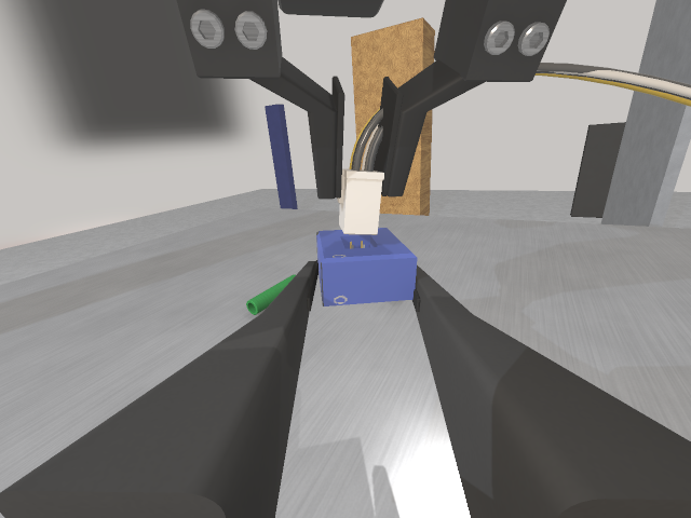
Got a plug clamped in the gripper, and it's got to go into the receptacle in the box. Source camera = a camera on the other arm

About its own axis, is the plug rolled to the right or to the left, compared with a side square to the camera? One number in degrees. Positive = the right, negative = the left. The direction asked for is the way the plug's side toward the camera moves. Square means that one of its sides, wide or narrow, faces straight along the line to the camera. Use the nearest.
+11
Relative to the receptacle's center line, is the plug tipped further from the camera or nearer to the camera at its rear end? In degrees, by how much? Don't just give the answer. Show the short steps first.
Leading end at (356, 229)
10 mm back along its center line: (359, 200)
If it were straight, that would be at (356, 200)
The difference has a component of 0.2 px further from the camera
At about 0.51 px/mm, that's 0.2 / 0.51 = 0.4 mm
Its rear end leans asin(0.4 / 10) = 2° that way, so its leading end points nearer to the camera
=> further, 2°
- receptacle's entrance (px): (358, 241)
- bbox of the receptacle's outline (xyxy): [340, 235, 379, 248]
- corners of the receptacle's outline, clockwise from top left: (340, 236), (370, 235), (379, 247), (345, 248)
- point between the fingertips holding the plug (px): (357, 184)
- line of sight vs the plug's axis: 77°
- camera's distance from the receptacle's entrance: 10.6 cm
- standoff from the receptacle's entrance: 5.1 mm
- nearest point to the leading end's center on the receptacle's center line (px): (358, 227)
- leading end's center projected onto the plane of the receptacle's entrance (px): (356, 243)
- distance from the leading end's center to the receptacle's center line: 2.9 mm
